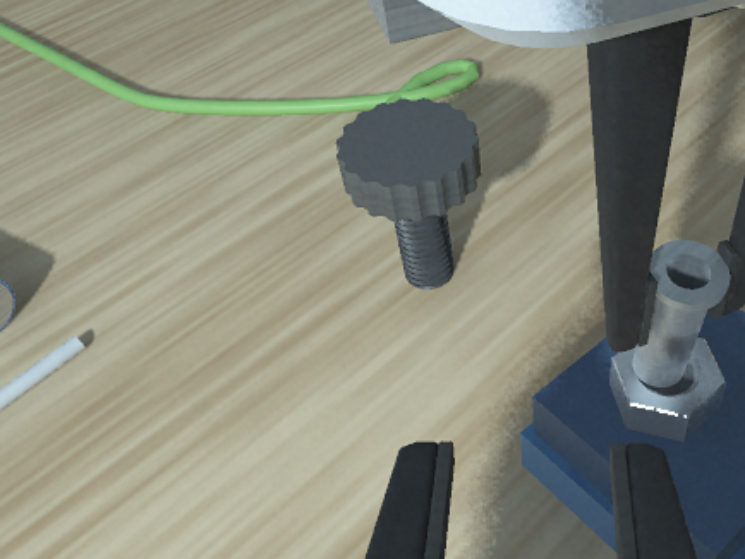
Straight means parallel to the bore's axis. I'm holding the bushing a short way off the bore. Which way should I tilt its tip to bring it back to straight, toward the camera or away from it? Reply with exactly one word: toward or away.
toward
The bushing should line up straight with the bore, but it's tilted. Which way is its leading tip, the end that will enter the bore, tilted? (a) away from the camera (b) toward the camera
a
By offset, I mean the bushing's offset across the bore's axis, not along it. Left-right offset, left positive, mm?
2.3 mm
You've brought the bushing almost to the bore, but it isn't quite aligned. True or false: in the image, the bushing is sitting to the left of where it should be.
True
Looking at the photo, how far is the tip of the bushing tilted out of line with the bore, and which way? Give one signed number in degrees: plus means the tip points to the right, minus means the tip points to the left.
-4.8°
